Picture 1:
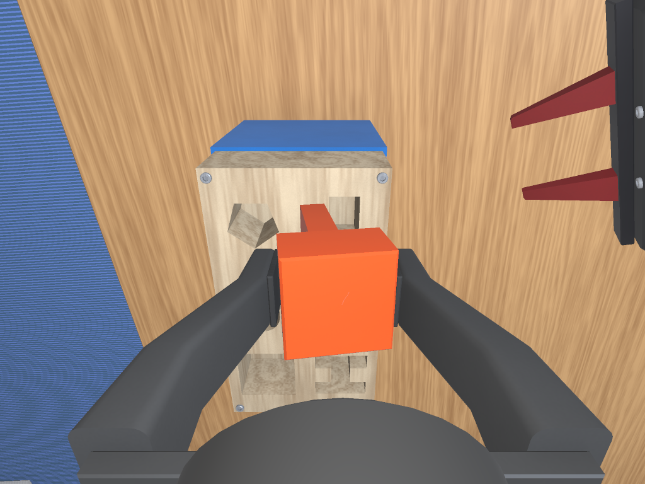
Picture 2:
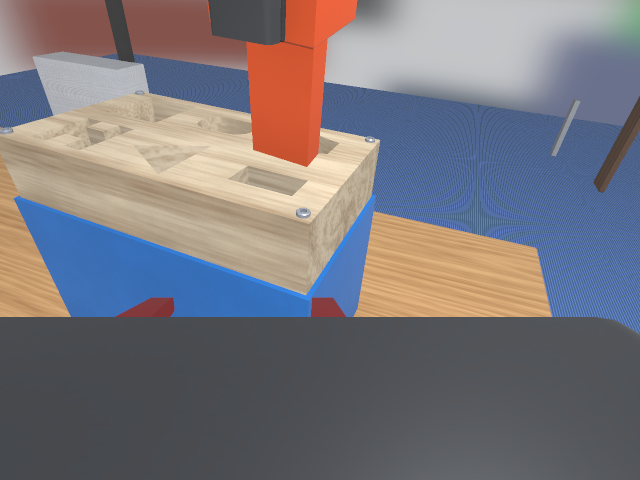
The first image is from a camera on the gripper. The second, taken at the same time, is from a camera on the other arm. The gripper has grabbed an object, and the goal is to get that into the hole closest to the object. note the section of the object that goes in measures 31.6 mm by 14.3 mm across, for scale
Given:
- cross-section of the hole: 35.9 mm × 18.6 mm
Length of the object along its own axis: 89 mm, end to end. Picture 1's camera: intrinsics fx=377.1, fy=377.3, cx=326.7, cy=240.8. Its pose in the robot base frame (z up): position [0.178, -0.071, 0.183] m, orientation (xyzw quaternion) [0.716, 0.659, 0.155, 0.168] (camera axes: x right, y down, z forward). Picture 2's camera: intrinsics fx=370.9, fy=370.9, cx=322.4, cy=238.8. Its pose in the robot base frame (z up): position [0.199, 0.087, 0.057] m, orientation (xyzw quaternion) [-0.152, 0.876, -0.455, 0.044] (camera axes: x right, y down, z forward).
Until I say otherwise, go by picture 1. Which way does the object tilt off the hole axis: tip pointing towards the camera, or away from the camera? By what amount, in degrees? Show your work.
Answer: If it were straight, the object would be seen about 25° from end-on
It's seen about 21° from end-on
Its tail end leans 25 - 21 = 4° towards the camera, so its tip points away from the camera
Answer: 4° away
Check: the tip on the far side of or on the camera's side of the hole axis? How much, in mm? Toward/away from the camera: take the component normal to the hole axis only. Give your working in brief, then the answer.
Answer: Picture 1: tip at (312, 229), hole at (343, 224)
Picture 2: tip at (285, 151), hole at (268, 179)
Let g be the gap along the axis, d the offset away from picture 1's camera, and s the offset to the right in picture 1
s ≈ -19.0 mm
In picture 1 it looks 1.4 mm out along the axis: 0.41 g + 0.91 d + 0.09 s = 1.4
In picture 2 it looks 14.8 mm out along the axis: 0.89 g + 0.22 d - 0.39 s = 14.8
Solving: g = 8.4 mm, d = -0.4 mm
Answer: 0.4 mm to the camera's side
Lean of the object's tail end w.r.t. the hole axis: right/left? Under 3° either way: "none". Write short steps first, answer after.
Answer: Tip at (312, 229)
50 mm back along its center line: (324, 265)
If it were straight, that would be at (308, 273)
The difference has a component of 16.1 px right
At about 2.1 px/mm, that's 16.1 / 2.1 = 7.7 mm
Its tail end leans asin(7.7 / 50) = 9° that way, so its tip points left
Answer: right
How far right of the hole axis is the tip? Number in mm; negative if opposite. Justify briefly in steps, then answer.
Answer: Tip at (312, 229), hole at (343, 224)
Gap along the axis ≈ 8.2 mm
Pushed straight in, it lands at (313, 224)
Its miss has a component of 30.9 px left
Scale that way ≈ 1.62 px/mm
Offset = 30.9 / 1.62 = 19.1 mm
Answer: -19.1
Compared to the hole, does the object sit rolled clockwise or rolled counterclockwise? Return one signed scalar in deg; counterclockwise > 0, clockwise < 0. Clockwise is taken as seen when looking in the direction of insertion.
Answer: 0
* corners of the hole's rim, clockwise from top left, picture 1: (328, 196), (360, 196), (357, 250), (328, 250)
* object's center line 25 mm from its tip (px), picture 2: (286, 107)
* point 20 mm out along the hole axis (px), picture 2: (267, 142)
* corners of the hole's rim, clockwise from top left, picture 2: (227, 179), (247, 165), (308, 180), (291, 196)
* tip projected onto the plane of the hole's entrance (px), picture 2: (285, 166)
